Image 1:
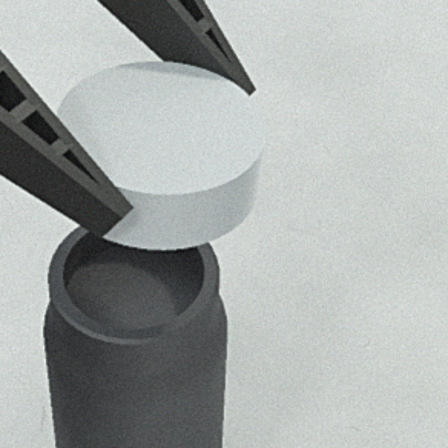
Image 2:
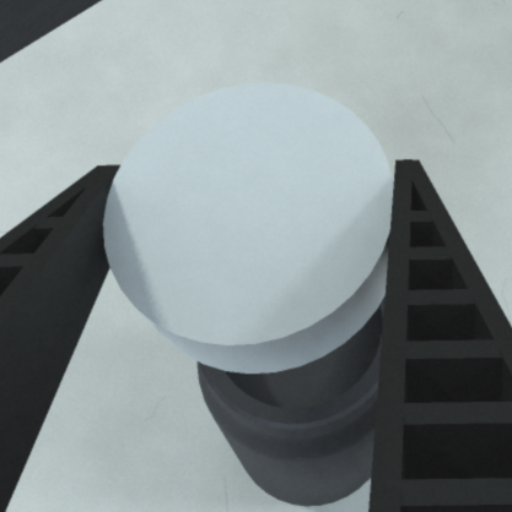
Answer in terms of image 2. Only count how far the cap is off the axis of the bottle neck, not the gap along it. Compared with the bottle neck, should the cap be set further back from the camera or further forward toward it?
Further forward

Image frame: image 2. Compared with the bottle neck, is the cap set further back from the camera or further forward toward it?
Further back

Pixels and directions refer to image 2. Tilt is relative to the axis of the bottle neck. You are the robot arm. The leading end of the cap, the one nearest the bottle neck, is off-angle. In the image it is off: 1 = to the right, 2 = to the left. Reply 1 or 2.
1

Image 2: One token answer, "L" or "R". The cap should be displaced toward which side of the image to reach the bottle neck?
R

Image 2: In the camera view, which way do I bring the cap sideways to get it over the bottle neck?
To the right

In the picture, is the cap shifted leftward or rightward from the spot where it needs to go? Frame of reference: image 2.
It's shifted leftward.

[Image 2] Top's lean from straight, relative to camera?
2° away from the camera.

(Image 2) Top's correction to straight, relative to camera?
2° toward the camera.
